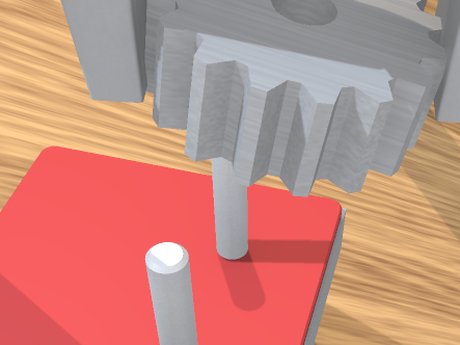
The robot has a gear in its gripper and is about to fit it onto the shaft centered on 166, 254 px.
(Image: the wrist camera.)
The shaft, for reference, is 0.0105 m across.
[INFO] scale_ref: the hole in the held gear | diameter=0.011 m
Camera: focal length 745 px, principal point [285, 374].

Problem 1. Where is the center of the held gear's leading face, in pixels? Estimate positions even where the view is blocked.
[283, 99]
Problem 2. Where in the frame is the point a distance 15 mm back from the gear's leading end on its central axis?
[300, 21]
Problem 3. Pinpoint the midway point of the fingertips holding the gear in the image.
[292, 74]
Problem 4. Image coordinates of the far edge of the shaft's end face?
[166, 242]
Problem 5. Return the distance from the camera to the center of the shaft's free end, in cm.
18.5 cm
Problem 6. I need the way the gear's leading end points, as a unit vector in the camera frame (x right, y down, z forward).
[-0.19, 0.56, 0.81]
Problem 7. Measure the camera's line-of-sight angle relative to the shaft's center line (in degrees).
44°
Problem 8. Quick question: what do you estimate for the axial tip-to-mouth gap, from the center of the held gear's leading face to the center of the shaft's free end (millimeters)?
50 mm
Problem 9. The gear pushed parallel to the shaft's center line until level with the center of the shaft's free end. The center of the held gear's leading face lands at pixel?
[277, 284]
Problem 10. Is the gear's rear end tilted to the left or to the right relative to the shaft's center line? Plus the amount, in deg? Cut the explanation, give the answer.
Right, 9°
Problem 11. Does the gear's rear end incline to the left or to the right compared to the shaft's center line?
Right
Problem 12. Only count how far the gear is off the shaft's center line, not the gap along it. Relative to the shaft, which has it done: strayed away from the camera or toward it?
toward
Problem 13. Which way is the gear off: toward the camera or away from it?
Toward the camera, 11 mm.
